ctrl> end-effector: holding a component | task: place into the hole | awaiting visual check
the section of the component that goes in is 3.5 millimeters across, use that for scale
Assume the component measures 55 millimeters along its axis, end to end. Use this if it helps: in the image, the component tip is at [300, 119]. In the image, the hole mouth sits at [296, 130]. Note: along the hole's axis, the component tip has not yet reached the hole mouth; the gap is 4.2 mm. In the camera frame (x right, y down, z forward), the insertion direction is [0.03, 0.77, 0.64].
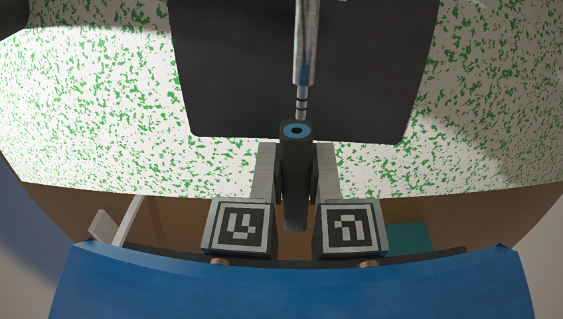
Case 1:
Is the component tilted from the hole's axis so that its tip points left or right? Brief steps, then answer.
Tip at [300, 119]
30 mm back along its center line: [306, 33]
If it were straight, that would be at [300, 32]
The difference has a component of 5.4 px right
At about 3.41 px/mm, that's 5.4 / 3.41 = 1.6 mm
Its tail end leans asin(1.6 / 30) = 3° that way, so its tip points left
Answer: Left
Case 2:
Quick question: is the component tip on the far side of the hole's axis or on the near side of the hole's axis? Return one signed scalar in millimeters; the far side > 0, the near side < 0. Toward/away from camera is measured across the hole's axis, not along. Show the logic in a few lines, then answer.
Tip at [300, 119], hole at [296, 130]
Gap along the axis ≈ 4.2 mm
Pushed straight in, it lands at [300, 129]
Its miss has a component of 1.5 px to the far side
Scale that way ≈ 1.51 px/mm
Offset = 1.5 / 1.51 = 1.0 mm
Answer: 1.0
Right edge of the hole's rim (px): [302, 130]
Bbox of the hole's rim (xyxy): [291, 127, 302, 133]
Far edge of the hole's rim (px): [296, 127]
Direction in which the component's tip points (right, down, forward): [-0.02, 0.75, 0.66]
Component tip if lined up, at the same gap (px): [296, 120]
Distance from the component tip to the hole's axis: 1.6 mm
